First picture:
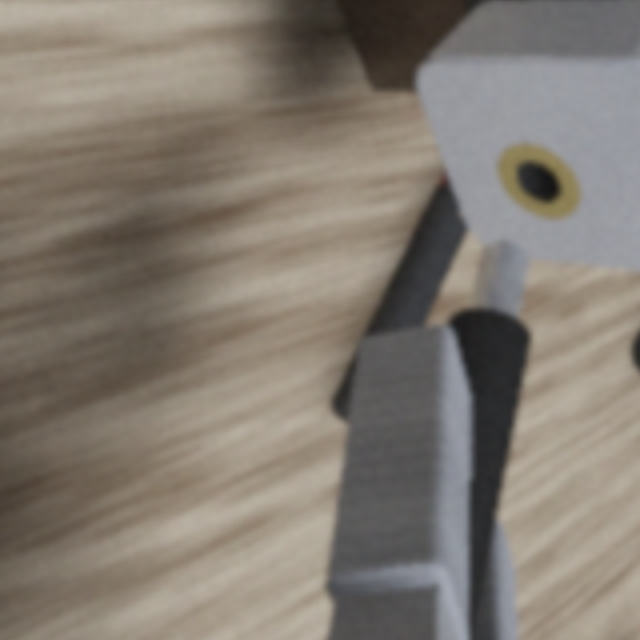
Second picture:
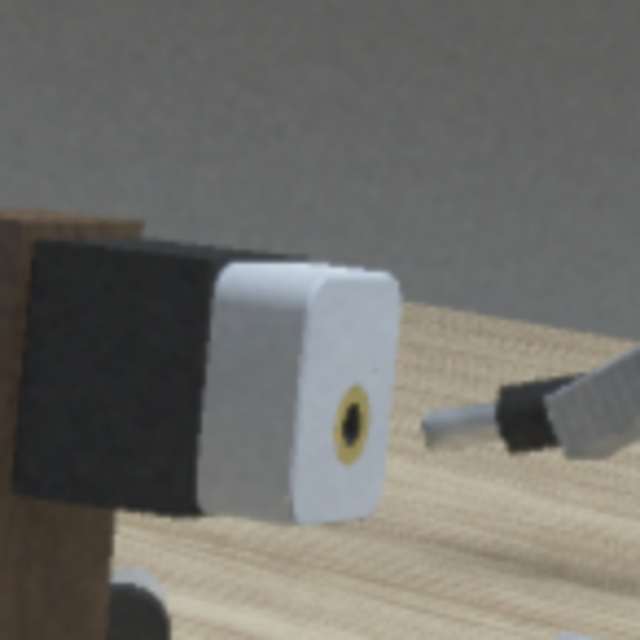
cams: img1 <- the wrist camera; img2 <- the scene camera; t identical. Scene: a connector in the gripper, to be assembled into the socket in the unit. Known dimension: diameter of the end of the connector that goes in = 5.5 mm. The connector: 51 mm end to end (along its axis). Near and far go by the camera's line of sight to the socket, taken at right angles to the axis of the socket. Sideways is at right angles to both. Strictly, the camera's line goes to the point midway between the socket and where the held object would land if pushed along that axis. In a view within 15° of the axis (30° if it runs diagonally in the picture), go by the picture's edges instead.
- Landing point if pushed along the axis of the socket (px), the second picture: [360, 424]
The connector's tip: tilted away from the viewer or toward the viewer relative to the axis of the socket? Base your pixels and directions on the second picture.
Toward
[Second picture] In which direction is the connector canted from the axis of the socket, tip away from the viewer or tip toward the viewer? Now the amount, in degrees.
11 degrees toward
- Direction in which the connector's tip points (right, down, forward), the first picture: [0.20, -0.77, 0.60]
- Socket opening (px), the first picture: [538, 181]
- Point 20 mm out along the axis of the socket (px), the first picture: [452, 294]
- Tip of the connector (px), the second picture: [425, 433]
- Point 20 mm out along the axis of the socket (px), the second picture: [489, 443]
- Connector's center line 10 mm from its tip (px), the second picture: [498, 421]
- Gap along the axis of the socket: 9.5 mm
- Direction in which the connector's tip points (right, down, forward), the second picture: [-0.97, 0.15, 0.19]
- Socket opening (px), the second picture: [351, 425]
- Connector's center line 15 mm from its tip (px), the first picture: [482, 364]
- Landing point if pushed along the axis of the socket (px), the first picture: [544, 200]
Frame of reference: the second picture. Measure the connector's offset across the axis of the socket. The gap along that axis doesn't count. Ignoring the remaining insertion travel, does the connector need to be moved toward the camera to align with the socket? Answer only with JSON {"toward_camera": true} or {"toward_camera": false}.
{"toward_camera": true}
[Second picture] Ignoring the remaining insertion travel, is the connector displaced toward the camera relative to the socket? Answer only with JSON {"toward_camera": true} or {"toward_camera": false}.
{"toward_camera": false}
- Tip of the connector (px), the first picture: [506, 251]
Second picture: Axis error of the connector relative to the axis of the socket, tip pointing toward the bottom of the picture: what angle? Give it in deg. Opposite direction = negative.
+16
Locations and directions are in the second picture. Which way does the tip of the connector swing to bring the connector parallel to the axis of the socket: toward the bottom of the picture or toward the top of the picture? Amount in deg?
16 degrees up
